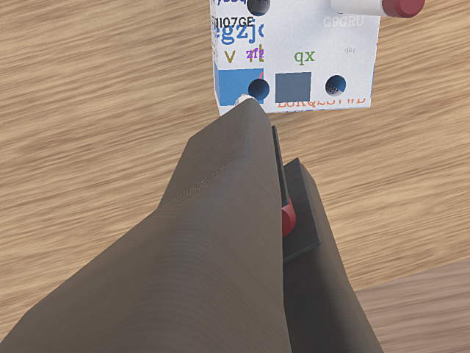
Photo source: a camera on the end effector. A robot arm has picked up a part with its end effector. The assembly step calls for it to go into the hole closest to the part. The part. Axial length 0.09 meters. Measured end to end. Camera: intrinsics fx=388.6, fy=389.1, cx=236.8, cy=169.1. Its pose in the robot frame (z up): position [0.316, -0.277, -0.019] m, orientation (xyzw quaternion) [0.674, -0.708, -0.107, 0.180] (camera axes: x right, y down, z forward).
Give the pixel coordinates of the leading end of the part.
[243, 93]
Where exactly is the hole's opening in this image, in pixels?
[258, 89]
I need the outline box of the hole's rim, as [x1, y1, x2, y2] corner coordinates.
[248, 78, 269, 100]
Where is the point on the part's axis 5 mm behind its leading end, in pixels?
[244, 97]
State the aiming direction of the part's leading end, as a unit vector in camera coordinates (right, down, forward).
[-0.04, -0.41, 0.91]
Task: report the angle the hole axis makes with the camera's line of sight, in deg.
15
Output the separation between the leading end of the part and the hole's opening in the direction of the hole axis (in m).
0.0067
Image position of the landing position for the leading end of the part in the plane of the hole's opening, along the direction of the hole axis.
[241, 90]
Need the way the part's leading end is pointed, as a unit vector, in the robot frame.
[0.01, -0.08, -1.00]
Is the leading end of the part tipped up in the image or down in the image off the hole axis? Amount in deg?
1° up
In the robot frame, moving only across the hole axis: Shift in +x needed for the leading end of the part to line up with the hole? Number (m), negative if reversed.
-0.0002
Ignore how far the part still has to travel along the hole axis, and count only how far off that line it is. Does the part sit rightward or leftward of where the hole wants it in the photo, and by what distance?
Leftward, 6.9 mm
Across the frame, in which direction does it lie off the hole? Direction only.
left
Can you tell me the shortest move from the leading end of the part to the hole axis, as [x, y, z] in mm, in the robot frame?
[-0.2, -6.9, 0.0]
